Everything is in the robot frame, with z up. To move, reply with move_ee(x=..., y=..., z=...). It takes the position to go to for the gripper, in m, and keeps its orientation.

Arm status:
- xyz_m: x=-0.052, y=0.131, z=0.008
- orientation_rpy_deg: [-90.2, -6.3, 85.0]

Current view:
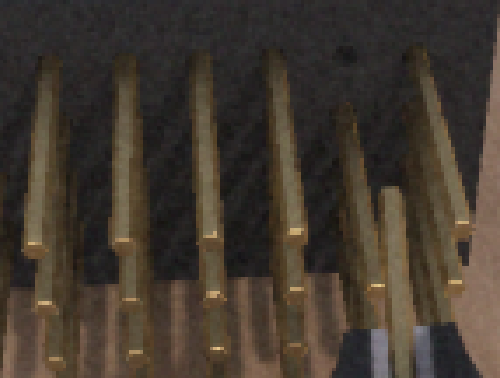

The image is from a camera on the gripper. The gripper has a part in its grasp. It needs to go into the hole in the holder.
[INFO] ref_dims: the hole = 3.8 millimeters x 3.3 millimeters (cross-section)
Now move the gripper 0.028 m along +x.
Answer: move_ee(x=-0.024, y=0.131, z=0.008)
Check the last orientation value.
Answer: [-90.2, -6.3, 85.0]
